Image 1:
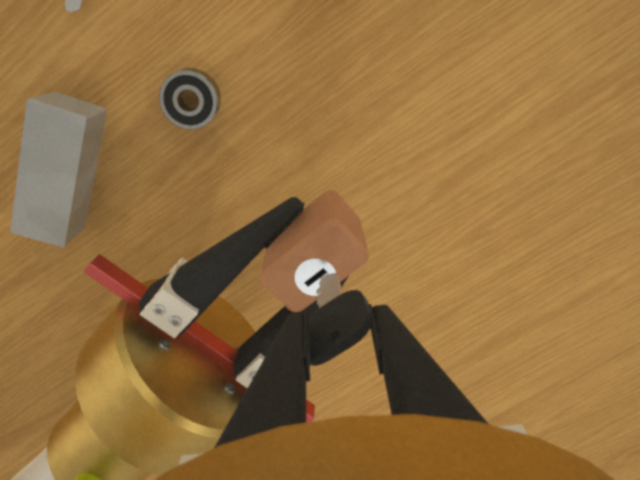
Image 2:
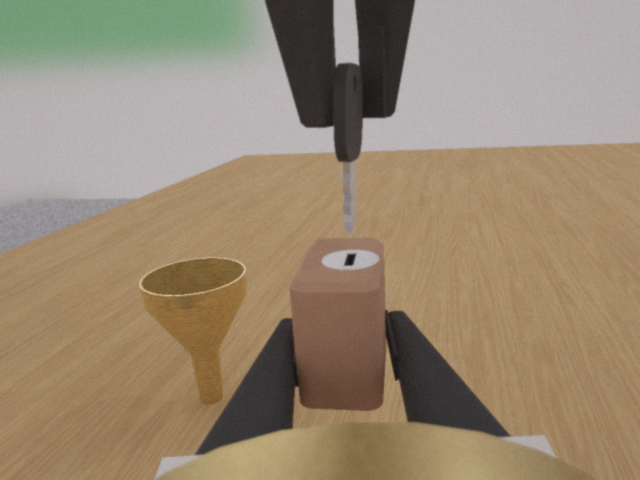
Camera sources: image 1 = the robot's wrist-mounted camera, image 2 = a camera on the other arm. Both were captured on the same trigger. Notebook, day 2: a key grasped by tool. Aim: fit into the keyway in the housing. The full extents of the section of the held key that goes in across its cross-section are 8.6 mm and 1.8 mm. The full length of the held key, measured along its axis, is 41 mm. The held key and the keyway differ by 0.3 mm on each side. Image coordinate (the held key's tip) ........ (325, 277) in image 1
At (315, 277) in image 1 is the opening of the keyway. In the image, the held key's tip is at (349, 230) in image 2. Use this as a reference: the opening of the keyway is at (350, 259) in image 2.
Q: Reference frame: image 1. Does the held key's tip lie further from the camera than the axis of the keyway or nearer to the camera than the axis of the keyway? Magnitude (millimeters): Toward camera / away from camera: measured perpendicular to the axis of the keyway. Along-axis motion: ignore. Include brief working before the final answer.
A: Image 1: tip at (325, 277), keyway at (315, 277)
Image 2: tip at (349, 230), keyway at (350, 259)
Let g be the gap along the axis, d the offset away from image 1's camera, and s the offset to the right in image 1
s ≈ 3.5 mm
In image 1 it looks 0.1 mm out along the axis: 0.46 g + 0.89 d - 0.02 s = 0.1
In image 2 it looks 7.5 mm out along the axis: 0.94 g - 0.24 d + 0.24 s = 7.5
Solving: g = 6.3 mm, d = -3.1 mm
Final answer: 3.1 mm nearer

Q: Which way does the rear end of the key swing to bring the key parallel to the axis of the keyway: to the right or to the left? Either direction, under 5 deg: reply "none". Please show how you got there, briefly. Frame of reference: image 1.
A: Tip at (325, 277)
30 mm back along its center line: (334, 326)
If it were straight, that would be at (328, 326)
The difference has a component of 5.9 px to the right
At about 3.5 px/mm, that's 5.9 / 3.5 = 1.7 mm
Its rear end leans asin(1.7 / 30) = 3° that way, so its tip points to the left
Final answer: none

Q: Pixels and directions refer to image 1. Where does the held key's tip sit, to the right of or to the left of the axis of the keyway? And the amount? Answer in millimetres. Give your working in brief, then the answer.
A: Tip at (325, 277), keyway at (315, 277)
Gap along the axis ≈ 6.3 mm
Pushed straight in, it lands at (325, 269)
Its miss has a component of 9.9 px to the right
Scale that way ≈ 2.85 px/mm
Offset = 9.9 / 2.85 = 3.5 mm
Final answer: 3.5 mm right

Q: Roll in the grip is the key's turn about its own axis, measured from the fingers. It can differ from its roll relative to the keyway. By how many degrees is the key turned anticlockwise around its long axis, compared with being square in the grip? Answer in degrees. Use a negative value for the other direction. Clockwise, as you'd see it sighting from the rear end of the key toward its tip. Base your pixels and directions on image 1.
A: 29

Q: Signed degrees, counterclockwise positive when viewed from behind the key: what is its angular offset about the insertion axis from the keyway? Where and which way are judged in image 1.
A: -5

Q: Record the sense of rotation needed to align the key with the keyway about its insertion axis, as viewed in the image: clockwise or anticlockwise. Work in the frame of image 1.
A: anticlockwise
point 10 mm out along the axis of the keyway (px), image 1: (315, 291)
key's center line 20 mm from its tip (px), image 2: (349, 153)
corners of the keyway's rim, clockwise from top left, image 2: (347, 253), (356, 253), (353, 265), (343, 266)
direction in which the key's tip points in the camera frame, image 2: [0.02, 0.96, 0.27]
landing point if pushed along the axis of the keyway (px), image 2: (350, 253)

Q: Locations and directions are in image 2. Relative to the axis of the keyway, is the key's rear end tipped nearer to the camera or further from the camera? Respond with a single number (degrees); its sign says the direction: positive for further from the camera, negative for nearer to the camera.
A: 2
